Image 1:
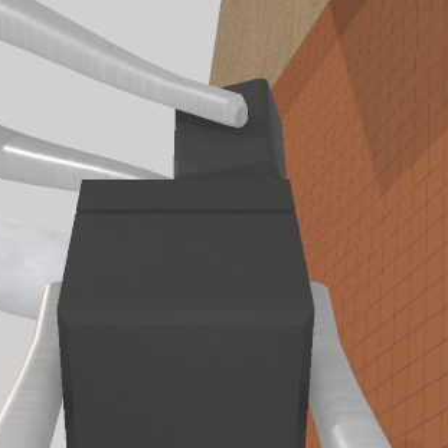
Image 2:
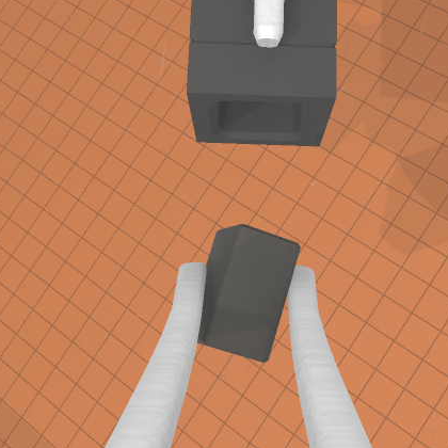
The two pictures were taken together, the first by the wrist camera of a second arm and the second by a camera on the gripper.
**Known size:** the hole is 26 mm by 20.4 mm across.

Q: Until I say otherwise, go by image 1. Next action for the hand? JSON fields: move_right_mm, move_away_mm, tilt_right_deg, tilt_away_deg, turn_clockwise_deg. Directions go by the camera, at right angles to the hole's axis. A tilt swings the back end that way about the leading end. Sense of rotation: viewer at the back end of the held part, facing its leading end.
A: {"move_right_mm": -9.6, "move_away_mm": -1.0, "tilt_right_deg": -1, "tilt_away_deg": 15, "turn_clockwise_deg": -18}

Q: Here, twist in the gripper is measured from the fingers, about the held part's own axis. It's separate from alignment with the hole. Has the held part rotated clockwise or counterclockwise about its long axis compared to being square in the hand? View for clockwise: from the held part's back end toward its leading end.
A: Clockwise

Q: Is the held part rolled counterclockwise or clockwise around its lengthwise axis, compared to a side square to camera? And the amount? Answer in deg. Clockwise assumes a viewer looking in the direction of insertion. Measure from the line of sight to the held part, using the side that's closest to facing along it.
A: Clockwise, 15°
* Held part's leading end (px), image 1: [231, 195]
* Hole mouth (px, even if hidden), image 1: [185, 255]
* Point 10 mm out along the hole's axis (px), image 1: [185, 229]
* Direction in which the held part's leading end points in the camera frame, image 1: [-0.01, 0.68, -0.73]
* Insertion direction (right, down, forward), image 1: [0.00, 0.48, -0.88]
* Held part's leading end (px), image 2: [257, 236]
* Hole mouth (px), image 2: [259, 122]
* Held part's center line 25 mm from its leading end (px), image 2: [227, 338]
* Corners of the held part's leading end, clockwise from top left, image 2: [219, 229], [242, 223], [299, 243], [271, 247]
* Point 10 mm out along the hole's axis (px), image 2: [258, 163]
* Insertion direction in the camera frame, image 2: [0.03, -0.97, 0.22]
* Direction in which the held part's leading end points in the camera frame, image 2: [0.28, -0.94, 0.21]
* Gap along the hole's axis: 25.5 mm
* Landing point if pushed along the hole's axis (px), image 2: [261, 134]
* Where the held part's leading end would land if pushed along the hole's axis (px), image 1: [237, 257]
